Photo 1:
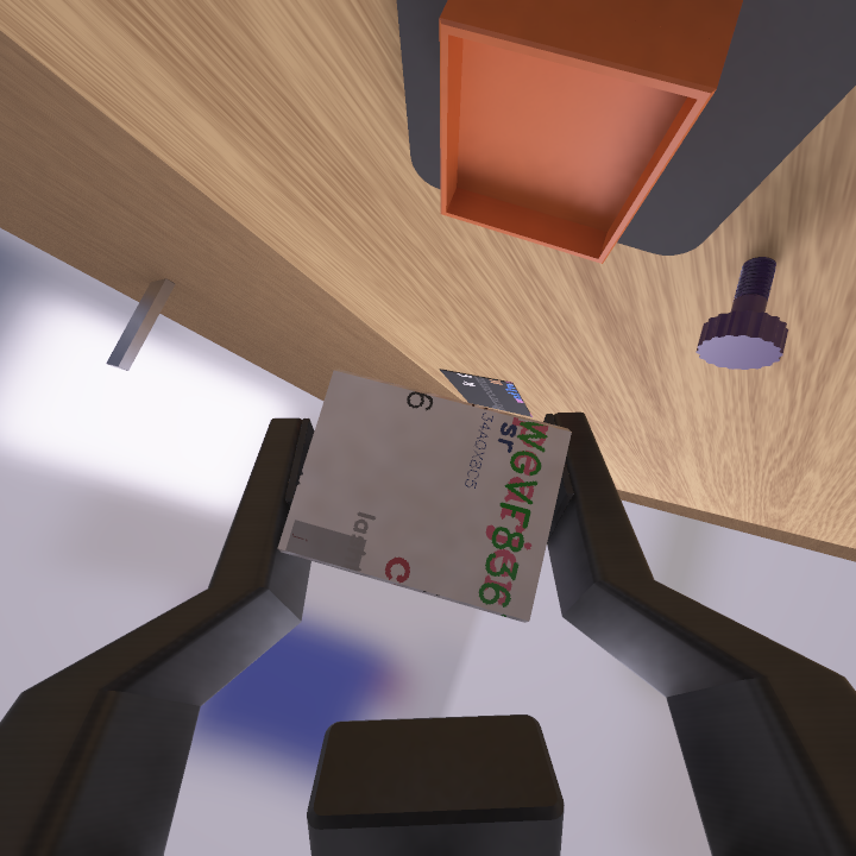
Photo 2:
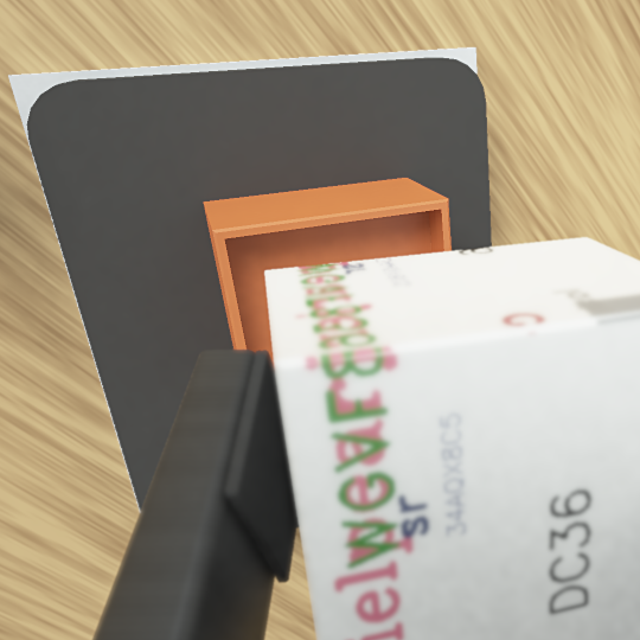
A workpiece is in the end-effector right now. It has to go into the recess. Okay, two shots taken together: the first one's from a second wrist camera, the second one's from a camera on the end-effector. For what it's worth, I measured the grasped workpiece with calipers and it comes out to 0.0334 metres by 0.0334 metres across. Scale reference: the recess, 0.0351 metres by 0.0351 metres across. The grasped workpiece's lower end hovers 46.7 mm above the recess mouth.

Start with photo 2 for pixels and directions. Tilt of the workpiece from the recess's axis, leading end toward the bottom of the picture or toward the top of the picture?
Down

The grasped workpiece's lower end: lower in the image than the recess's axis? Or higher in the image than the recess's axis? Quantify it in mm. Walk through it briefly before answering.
Leading end at (442, 401), recess at (351, 325)
Gap along the axis ≈ 46.7 mm
Pushed straight in, it lands at (346, 283)
Its miss has a component of 41.8 px toward the top of the picture
Scale that way ≈ 5.66 px/mm
Offset = 41.8 / 5.66 = 7.4 mm
Answer: Higher, 7.4 mm

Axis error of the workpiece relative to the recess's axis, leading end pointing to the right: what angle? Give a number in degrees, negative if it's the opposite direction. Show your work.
Leading end at (442, 401)
20 mm back along its center line: (500, 493)
If it were straight, that would be at (521, 497)
The difference has a component of 21.1 px to the left
At about 10.81 px/mm, that's 21.1 / 10.81 = 2.0 mm
Its back end leans asin(2.0 / 20) = 6° that way, so its leading end points to the right
Answer: 6

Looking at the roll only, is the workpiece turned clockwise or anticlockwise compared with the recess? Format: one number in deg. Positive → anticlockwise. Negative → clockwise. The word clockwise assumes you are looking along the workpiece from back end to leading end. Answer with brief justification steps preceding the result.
Across its leading end, its midline runs from (292, 424) to (578, 379)
Matched to the recess, that would run from (292, 428) to (578, 376)
So it's rolled about 2° clockwise
Answer: -2
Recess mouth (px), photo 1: (539, 170)
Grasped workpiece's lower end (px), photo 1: (447, 418)
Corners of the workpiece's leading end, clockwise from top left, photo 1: (338, 369), (568, 428), (519, 451), (373, 412)
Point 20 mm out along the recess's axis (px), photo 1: (503, 265)
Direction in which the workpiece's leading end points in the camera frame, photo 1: [0.26, -0.95, 0.14]
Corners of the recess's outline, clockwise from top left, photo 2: (224, 238), (441, 209), (453, 394), (264, 438)
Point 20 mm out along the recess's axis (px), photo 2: (383, 369)
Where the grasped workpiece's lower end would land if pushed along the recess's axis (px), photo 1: (530, 201)
